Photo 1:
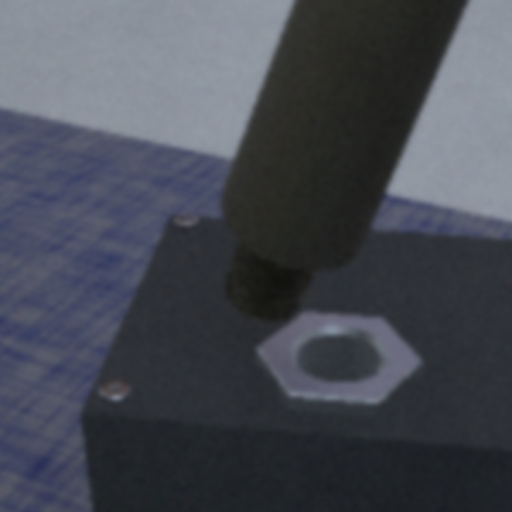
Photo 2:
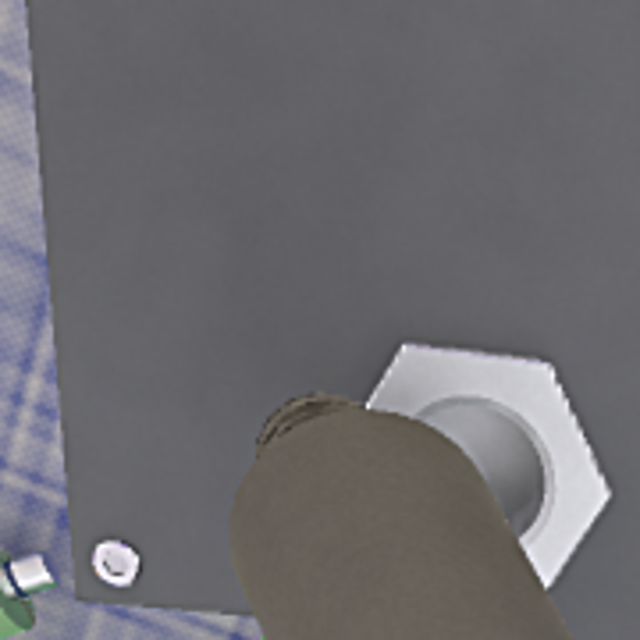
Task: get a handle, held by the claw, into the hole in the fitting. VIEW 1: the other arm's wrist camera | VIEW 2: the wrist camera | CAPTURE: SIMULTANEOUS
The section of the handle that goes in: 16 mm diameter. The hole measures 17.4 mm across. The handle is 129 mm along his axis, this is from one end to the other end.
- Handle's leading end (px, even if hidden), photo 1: (261, 294)
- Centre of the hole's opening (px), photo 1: (339, 353)
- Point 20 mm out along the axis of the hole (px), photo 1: (344, 267)
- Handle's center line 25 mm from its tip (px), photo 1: (299, 202)
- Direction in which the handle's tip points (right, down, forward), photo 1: [-0.30, 0.63, 0.72]
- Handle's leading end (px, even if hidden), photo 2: (326, 460)
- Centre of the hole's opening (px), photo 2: (473, 481)
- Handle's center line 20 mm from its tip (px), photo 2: (365, 534)
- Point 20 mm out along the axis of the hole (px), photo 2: (468, 511)
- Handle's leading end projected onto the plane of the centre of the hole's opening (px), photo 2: (336, 445)
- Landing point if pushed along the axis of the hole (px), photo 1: (261, 340)

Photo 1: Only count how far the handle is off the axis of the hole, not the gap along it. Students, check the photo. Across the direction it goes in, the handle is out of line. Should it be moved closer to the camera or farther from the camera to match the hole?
Closer

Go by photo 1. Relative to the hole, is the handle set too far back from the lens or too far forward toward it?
Too far back from the lens, 3.7 mm.

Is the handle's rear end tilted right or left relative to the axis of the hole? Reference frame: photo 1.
Right

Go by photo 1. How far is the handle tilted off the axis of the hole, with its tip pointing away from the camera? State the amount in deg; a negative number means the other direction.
14

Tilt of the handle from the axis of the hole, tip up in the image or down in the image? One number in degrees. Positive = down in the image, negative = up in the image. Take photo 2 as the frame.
-14
